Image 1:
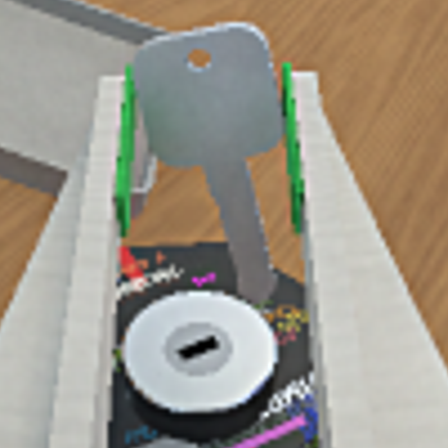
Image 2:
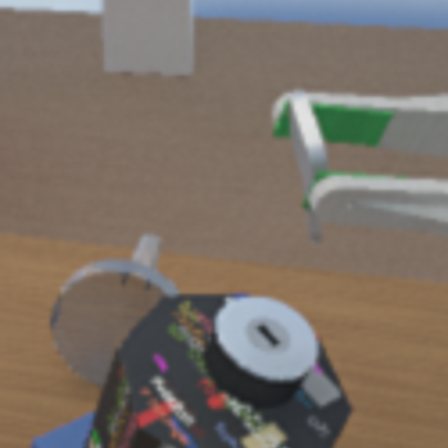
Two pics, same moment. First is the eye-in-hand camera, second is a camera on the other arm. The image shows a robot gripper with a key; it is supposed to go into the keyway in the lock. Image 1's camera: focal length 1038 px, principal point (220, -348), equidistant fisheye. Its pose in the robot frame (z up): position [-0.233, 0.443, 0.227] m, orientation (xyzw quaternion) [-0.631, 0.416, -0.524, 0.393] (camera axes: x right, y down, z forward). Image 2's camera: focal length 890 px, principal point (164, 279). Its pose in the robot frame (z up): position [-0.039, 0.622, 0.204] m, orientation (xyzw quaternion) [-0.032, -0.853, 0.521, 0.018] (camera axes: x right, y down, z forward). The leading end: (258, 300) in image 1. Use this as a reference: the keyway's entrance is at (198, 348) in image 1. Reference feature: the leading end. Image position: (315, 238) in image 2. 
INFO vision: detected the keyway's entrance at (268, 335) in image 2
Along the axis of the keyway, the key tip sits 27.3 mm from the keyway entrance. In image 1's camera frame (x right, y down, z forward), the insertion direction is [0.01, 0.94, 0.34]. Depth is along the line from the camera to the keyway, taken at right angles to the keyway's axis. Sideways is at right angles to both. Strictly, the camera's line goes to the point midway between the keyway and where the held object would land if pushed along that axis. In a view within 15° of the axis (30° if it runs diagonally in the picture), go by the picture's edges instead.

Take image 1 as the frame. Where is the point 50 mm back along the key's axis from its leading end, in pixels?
(194, 35)

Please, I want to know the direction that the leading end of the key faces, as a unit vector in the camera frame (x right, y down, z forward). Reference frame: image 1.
[0.21, 0.97, -0.14]

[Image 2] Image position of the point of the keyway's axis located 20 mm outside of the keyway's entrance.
(293, 286)

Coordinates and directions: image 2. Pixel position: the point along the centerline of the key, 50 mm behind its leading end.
(306, 122)

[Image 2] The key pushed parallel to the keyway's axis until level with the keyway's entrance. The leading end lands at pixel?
(280, 306)

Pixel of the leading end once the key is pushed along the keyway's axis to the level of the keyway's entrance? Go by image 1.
(257, 377)

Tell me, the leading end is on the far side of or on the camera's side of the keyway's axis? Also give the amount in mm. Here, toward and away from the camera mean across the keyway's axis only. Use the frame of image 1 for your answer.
camera's side, 7.1 mm

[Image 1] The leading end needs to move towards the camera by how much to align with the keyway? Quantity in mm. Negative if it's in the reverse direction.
-7.1

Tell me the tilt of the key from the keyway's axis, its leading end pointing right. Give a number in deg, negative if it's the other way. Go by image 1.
11

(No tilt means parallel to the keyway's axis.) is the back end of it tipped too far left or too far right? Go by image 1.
left

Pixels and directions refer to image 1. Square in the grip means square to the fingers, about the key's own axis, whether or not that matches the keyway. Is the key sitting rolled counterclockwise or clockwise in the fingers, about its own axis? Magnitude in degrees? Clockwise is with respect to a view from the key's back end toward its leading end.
Hard to tell from this view: somewhere between 32 deg clockwise and 4 deg counterclockwise. I'd look again from closer, or from another side.

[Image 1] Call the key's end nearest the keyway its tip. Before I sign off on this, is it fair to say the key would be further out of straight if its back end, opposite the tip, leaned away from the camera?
Yes

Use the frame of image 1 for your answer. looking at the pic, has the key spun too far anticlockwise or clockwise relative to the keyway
clockwise

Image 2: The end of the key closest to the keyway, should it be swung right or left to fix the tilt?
It should be swung left.
